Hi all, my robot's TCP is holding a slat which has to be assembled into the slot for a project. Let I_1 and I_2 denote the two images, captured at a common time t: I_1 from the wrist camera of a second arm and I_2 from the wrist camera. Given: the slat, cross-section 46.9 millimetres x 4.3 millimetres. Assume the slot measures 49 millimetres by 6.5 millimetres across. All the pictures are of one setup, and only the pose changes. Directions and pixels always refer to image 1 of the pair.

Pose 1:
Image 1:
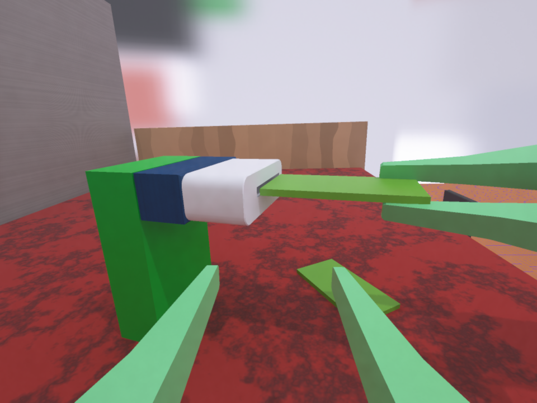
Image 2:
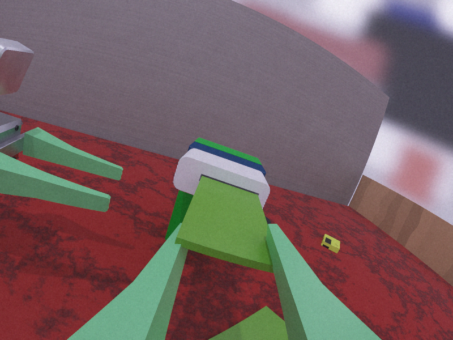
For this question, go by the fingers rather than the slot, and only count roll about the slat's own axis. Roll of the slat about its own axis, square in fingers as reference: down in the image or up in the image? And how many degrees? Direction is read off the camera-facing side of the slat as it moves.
Up, 19.3°

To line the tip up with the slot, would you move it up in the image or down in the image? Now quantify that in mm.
0.0 mm

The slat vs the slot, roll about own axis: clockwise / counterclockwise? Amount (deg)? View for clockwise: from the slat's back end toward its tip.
0.0°

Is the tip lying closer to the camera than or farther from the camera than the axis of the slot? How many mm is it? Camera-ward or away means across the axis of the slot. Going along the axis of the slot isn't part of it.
Farther, 0.1 mm

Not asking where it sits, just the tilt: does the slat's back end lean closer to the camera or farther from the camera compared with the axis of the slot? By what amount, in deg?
Farther, 0.2°

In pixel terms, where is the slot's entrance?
(269, 183)

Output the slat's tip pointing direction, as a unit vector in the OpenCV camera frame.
[-0.95, -0.06, 0.30]

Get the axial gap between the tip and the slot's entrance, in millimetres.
1.2 mm

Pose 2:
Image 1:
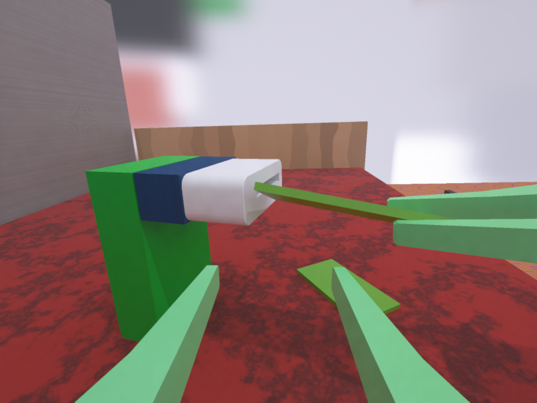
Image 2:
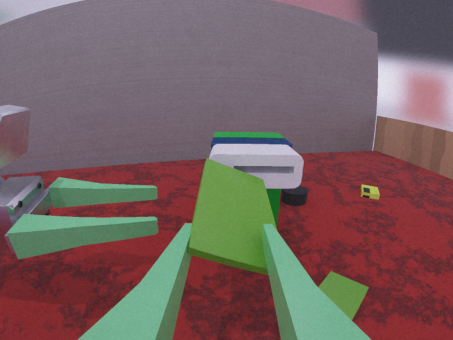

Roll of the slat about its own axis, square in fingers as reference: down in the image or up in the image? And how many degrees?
Up, 22.4°

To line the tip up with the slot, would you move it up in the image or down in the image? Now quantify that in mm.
Up, 5.2 mm

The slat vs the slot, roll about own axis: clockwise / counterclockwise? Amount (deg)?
Clockwise, 22.3°

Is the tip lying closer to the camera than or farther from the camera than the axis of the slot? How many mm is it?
Closer, 23.1 mm

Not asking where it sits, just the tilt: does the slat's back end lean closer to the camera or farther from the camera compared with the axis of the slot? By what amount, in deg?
Farther, 2.3°

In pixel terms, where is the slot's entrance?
(269, 183)

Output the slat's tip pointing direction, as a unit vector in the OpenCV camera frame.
[-0.95, -0.19, 0.26]

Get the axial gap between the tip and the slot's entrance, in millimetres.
5.5 mm

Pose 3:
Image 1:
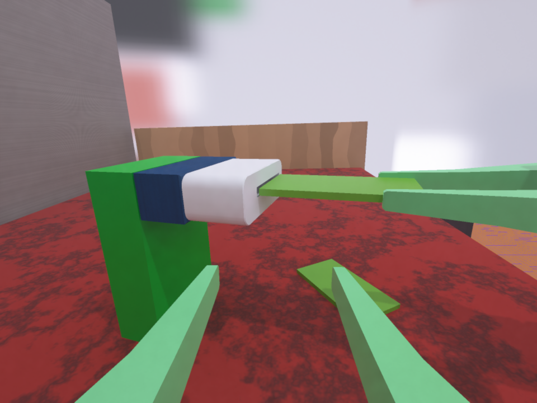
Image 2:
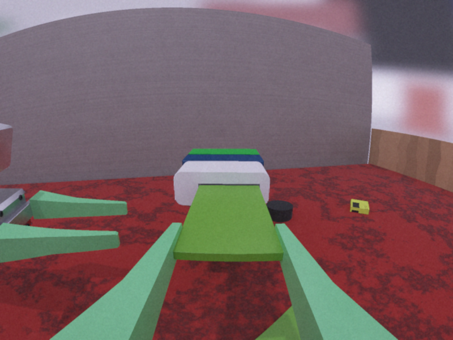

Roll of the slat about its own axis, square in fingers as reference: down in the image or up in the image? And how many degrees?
0.0°

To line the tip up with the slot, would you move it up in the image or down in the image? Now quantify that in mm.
0.0 mm

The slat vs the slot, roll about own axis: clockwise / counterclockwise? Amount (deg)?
0.0°

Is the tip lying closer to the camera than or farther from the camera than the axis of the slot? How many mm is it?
0.0 mm

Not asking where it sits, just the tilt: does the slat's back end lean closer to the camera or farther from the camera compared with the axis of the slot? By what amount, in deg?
0.0°

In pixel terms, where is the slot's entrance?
(269, 183)

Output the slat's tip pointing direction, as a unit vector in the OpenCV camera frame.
[-0.95, -0.06, 0.31]

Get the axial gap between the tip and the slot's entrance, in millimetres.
0.8 mm

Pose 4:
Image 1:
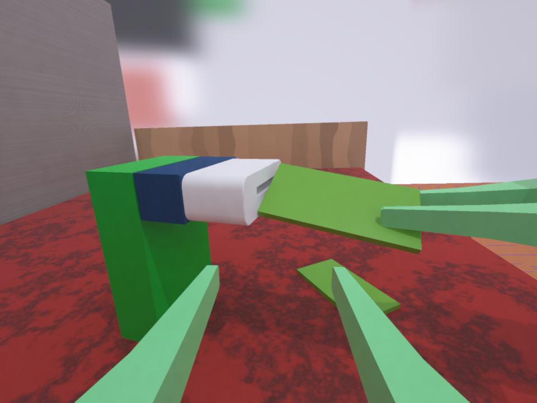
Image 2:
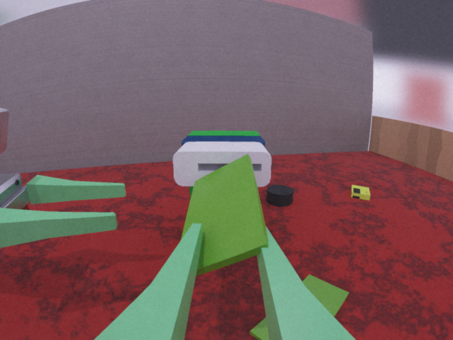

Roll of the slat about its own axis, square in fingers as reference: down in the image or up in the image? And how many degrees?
Down, 29.7°

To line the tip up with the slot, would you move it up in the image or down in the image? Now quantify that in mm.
Up, 2.5 mm

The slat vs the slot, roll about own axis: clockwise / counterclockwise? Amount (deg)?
Counterclockwise, 29.8°

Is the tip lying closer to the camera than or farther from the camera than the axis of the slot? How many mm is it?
Closer, 5.3 mm

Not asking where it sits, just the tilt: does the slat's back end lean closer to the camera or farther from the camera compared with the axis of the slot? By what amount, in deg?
Farther, 2.7°

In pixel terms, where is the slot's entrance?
(269, 183)

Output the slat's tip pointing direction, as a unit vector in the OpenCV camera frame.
[-0.94, -0.21, 0.25]

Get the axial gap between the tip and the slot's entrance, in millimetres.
2.2 mm

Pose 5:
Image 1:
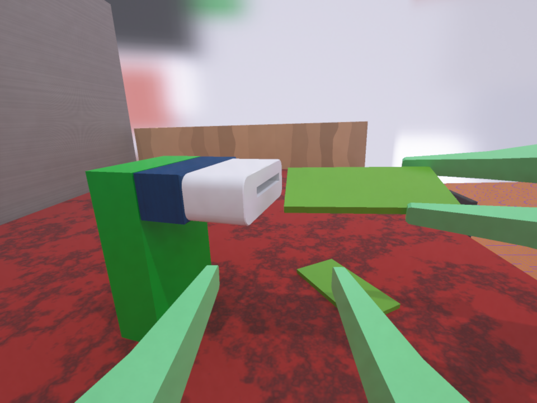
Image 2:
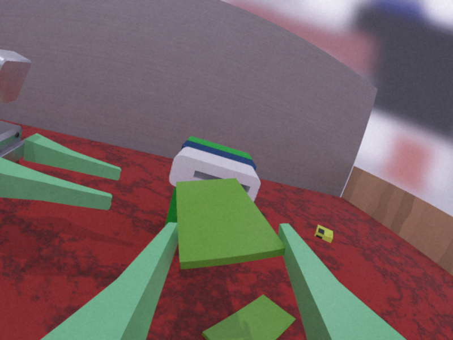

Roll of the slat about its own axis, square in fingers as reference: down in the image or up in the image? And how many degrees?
Up, 0.5°

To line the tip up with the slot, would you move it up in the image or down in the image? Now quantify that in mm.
Up, 2.3 mm

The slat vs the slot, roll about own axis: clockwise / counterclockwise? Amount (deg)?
Counterclockwise, 17.3°

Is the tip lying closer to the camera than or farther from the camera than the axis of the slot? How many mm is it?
Closer, 12.8 mm

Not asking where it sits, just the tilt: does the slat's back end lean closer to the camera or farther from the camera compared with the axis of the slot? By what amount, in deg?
Farther, 10.9°

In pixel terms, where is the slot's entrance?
(269, 183)

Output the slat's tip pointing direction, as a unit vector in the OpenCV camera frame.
[-0.99, -0.01, 0.12]

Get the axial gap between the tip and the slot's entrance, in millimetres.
15.3 mm
